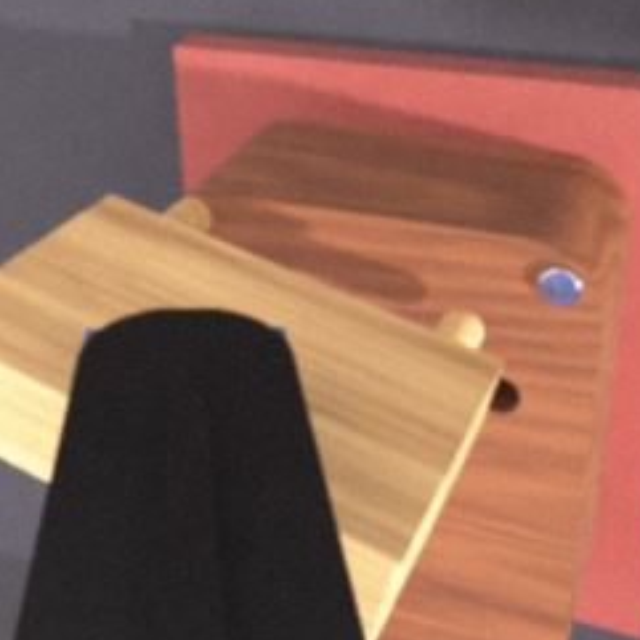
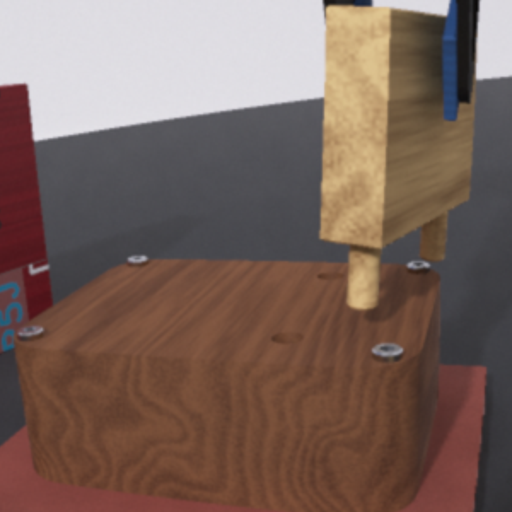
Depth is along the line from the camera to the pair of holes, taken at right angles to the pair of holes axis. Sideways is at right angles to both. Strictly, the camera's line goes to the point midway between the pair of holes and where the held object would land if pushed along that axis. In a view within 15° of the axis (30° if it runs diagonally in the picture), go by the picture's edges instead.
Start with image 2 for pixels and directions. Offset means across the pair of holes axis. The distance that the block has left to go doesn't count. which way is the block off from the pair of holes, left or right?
right
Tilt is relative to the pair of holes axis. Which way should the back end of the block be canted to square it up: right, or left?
It should be canted left.
